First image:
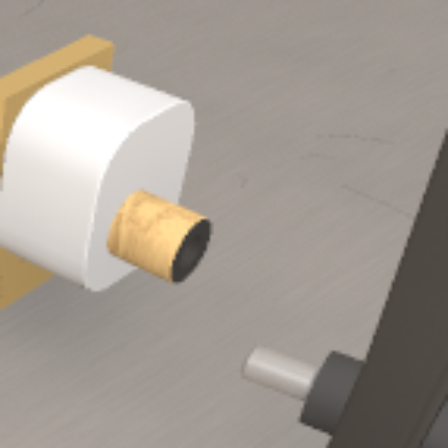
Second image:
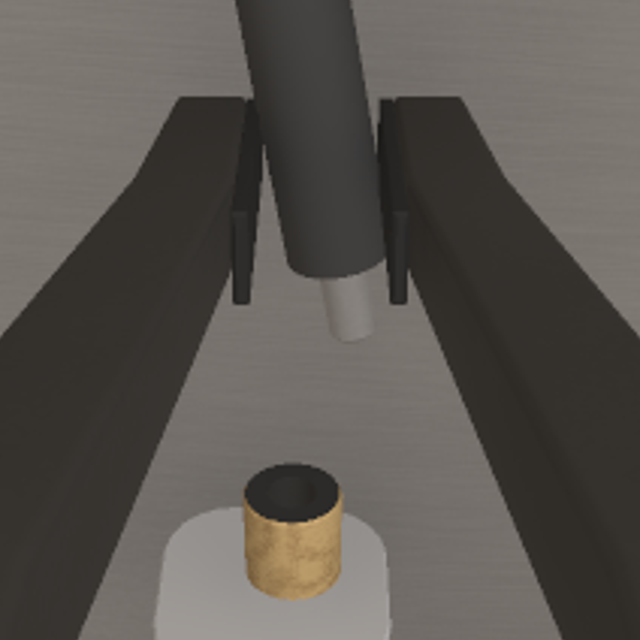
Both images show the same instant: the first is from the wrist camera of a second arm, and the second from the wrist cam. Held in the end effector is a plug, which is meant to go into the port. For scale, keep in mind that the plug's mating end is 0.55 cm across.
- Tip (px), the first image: [245, 359]
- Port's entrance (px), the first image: [191, 251]
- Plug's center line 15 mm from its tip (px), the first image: [343, 396]
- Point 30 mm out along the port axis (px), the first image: [368, 331]
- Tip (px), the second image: [354, 333]
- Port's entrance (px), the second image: [292, 492]
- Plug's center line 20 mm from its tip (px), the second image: [326, 180]
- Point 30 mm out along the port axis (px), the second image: [289, 271]
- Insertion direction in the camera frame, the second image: [0.00, 0.93, 0.35]
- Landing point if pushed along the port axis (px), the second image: [352, 446]
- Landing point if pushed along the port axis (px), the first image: [155, 315]
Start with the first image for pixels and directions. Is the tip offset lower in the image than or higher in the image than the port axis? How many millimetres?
11.4 mm lower
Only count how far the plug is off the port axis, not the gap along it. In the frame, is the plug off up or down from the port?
down
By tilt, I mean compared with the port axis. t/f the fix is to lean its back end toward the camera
true
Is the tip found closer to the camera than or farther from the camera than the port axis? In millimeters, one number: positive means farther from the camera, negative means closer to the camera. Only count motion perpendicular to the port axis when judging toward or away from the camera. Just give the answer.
-0.6
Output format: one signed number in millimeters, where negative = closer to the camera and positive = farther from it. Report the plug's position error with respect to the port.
-0.6
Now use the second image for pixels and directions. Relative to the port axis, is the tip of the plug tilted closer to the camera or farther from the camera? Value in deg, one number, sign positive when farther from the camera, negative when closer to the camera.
-0.4
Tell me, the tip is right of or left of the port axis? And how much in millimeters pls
7.1 mm right
